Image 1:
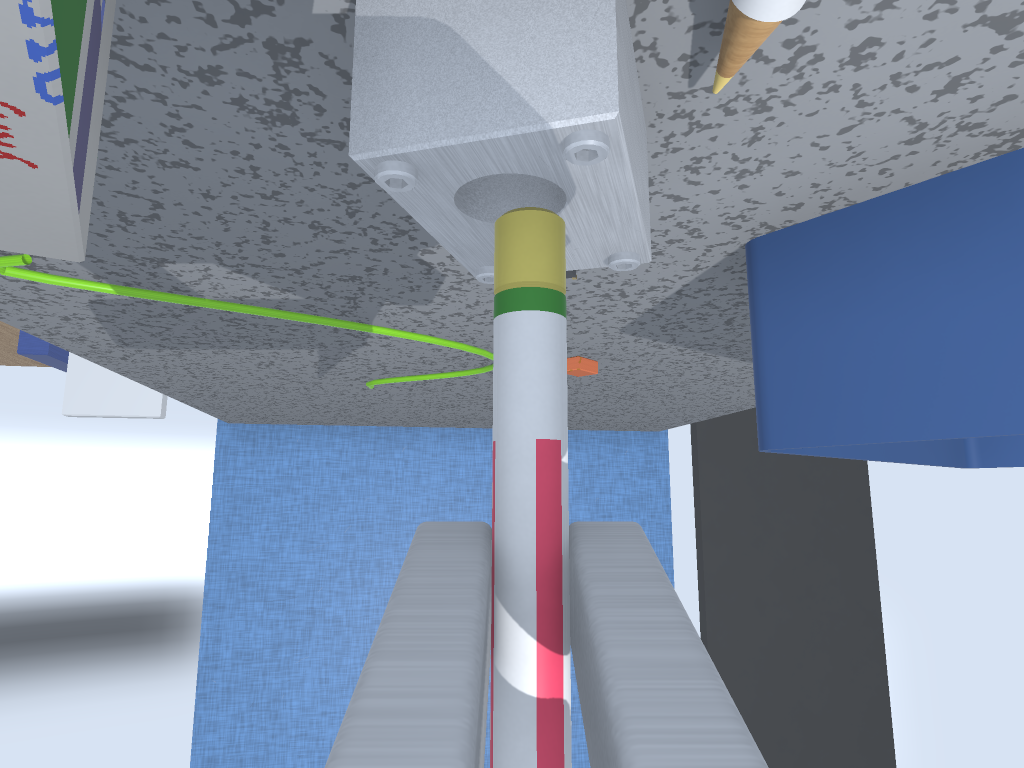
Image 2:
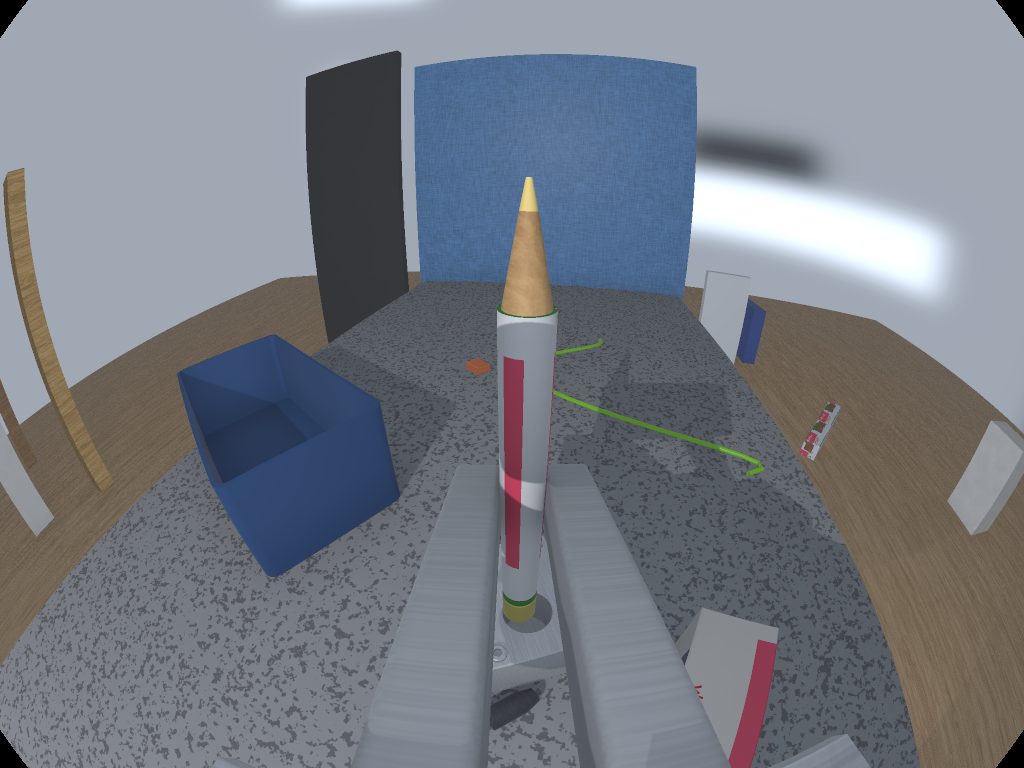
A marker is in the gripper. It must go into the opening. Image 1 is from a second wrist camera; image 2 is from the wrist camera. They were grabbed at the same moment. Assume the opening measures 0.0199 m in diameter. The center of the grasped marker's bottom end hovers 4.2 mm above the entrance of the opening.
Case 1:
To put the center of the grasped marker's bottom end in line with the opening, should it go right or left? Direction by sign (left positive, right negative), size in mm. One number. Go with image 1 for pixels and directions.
3.4
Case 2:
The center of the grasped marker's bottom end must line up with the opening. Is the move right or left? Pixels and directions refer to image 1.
Left
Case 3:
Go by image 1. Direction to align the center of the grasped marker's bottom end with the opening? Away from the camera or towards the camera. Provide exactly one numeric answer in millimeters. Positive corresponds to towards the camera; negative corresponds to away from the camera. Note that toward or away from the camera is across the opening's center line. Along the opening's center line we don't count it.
-1.3
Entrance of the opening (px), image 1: x=510, y=201
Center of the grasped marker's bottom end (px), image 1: x=529, y=220
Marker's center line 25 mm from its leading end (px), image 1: x=530, y=361
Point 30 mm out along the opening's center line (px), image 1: x=510, y=367
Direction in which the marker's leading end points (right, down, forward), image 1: [0.00, -0.98, 0.18]
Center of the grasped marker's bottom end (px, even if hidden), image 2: x=518, y=610
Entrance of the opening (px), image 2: x=527, y=611
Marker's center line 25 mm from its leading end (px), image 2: x=520, y=576
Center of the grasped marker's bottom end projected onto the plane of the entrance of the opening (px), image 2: x=518, y=614
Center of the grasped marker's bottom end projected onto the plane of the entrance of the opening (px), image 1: x=529, y=197
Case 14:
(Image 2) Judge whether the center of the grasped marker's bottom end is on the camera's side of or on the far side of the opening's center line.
Camera's side
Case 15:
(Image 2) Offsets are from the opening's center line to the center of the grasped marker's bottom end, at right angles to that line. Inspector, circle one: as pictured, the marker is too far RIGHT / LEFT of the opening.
Left
